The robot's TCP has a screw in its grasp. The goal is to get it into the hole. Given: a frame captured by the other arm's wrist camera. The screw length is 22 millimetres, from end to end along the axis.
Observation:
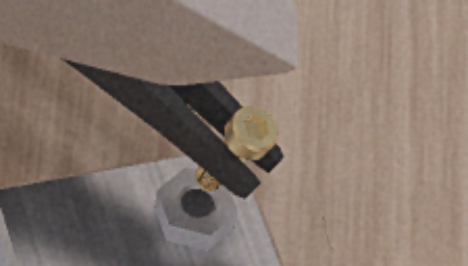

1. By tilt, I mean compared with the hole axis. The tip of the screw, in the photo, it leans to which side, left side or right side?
left

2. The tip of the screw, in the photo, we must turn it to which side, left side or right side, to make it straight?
right

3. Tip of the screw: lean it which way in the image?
Right

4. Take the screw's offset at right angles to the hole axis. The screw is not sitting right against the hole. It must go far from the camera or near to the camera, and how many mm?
Near to the camera, by 1.4 mm.

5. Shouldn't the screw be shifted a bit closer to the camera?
Yes

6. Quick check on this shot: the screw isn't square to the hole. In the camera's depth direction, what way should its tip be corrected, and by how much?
Toward the camera, 7.3°

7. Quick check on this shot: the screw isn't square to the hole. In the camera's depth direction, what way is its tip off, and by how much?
Away from the camera, 7.3°

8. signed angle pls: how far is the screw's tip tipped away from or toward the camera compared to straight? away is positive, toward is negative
+7.3°

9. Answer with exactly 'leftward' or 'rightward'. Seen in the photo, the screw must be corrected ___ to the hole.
leftward
